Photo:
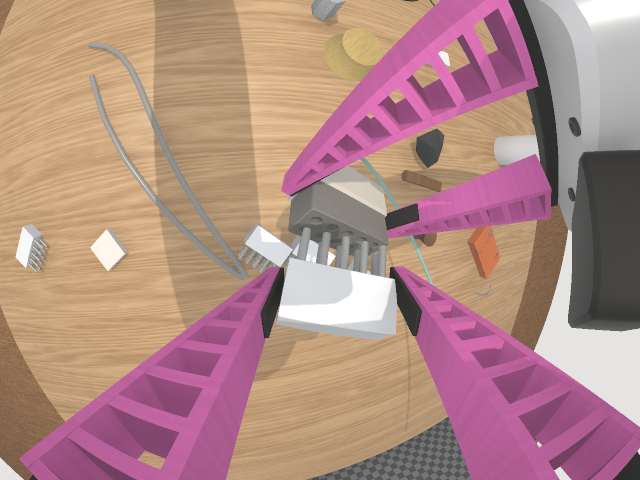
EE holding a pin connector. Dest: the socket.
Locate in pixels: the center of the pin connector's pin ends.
(343, 243)
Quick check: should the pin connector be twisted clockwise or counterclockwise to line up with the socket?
clockwise
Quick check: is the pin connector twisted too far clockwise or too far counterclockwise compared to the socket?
counterclockwise
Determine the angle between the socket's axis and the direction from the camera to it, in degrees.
58°
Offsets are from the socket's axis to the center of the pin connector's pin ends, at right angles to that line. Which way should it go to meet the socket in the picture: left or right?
Left
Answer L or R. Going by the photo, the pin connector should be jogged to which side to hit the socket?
L
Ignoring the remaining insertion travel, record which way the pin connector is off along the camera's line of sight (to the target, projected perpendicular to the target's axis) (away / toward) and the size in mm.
Toward, 3 mm
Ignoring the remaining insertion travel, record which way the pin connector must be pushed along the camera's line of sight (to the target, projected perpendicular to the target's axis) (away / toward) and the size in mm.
Away, 3 mm
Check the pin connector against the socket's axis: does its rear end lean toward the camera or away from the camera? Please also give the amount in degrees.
Away, 1°
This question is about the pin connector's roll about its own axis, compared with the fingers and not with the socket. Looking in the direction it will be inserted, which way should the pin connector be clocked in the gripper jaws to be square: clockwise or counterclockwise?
Counterclockwise
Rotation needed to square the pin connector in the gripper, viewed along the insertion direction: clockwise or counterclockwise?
Counterclockwise
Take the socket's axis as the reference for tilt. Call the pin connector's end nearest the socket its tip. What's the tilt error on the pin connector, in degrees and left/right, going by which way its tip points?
7° right
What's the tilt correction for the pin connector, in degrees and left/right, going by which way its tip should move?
7° left
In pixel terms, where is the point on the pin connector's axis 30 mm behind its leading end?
(335, 314)
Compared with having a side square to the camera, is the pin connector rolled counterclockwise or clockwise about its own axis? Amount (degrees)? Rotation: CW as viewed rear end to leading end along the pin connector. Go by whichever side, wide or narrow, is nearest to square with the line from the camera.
Clockwise, 14°
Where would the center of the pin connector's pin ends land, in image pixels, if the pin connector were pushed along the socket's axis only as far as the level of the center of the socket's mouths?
(342, 234)
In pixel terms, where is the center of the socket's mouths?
(341, 238)
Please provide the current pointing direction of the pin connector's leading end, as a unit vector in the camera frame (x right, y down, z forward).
[0.13, -0.86, 0.50]
